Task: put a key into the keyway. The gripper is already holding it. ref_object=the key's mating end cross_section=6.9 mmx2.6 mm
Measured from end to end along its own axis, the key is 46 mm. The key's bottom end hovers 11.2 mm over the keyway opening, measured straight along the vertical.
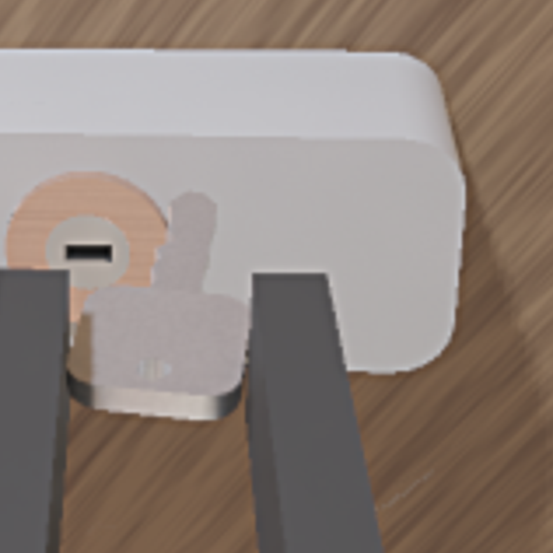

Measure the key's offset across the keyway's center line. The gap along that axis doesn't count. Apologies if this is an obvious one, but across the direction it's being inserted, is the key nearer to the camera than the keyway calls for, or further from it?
nearer
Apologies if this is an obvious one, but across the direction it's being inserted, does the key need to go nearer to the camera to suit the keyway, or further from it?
further
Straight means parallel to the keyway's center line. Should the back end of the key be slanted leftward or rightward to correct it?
It should be slanted rightward.
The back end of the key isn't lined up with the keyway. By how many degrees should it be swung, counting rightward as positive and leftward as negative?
+4°
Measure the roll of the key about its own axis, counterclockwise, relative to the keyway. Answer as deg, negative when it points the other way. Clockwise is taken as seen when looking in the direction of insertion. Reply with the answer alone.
-1
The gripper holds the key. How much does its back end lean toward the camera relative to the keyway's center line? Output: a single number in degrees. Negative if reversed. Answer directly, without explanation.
-5
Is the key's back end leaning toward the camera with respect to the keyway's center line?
no
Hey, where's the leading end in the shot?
[195, 199]
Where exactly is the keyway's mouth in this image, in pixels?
[87, 252]
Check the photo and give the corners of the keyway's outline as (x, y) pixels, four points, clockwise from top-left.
[64, 244], [111, 245], [111, 261], [64, 260]
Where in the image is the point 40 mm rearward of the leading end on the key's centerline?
[155, 372]
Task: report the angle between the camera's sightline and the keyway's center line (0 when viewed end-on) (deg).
29 deg
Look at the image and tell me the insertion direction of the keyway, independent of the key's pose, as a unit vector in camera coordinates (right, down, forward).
[0.13, -0.46, 0.88]
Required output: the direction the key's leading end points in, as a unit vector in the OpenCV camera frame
[0.21, -0.52, 0.83]
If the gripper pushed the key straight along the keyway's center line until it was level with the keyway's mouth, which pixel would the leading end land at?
[197, 165]
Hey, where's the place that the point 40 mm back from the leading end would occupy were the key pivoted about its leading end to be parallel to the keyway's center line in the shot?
[183, 352]
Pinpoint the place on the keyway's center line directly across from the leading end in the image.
[80, 289]
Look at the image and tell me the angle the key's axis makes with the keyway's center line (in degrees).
6 deg
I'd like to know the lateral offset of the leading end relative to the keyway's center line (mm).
22.4 mm
